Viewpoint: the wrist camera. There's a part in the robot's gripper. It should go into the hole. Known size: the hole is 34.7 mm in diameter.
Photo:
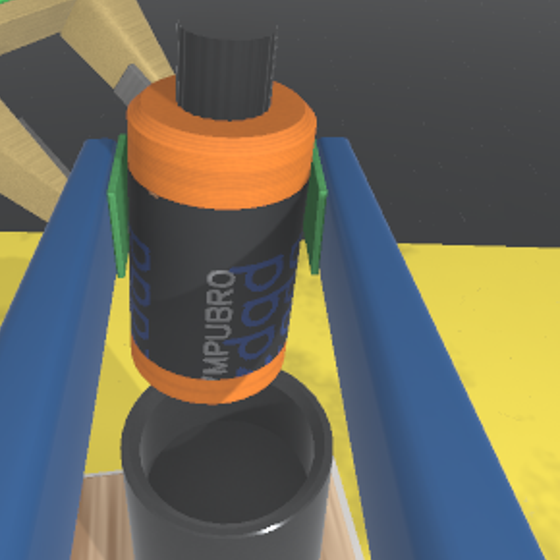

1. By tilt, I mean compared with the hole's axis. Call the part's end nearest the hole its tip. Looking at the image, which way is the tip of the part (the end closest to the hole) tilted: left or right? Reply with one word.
left
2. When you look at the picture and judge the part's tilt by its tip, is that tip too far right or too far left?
The tip is too far left.
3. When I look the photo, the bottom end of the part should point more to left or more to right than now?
right
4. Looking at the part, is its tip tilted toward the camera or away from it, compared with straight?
toward
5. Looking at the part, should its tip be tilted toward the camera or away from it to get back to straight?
away
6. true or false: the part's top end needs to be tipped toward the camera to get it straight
true
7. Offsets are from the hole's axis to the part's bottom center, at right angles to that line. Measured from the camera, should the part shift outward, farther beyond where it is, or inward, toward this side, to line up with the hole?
Inward
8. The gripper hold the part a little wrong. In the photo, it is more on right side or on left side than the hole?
Left side
